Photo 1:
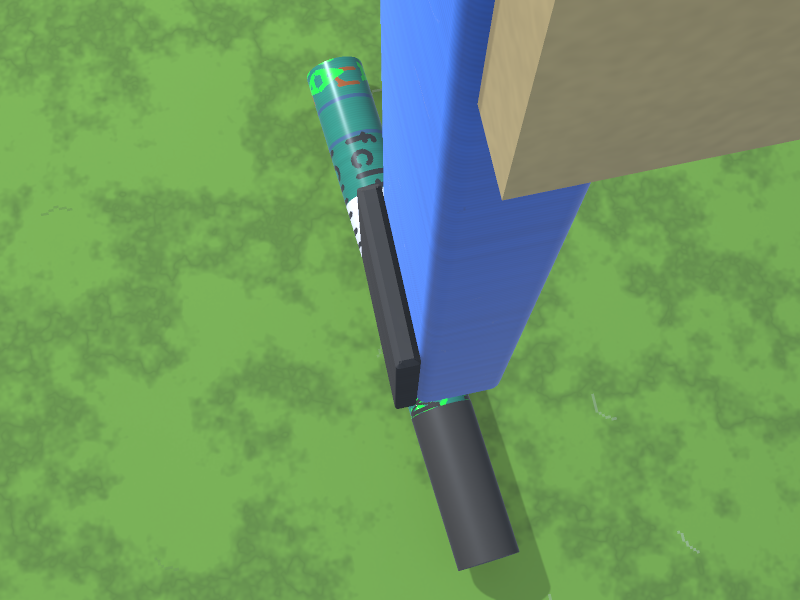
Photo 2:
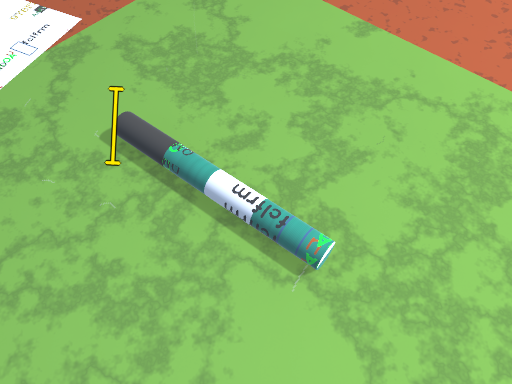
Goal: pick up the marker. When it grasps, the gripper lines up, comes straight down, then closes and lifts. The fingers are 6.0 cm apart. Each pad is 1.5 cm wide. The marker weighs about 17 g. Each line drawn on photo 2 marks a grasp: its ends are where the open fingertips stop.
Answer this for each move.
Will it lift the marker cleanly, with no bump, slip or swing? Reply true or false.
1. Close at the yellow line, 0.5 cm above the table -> false
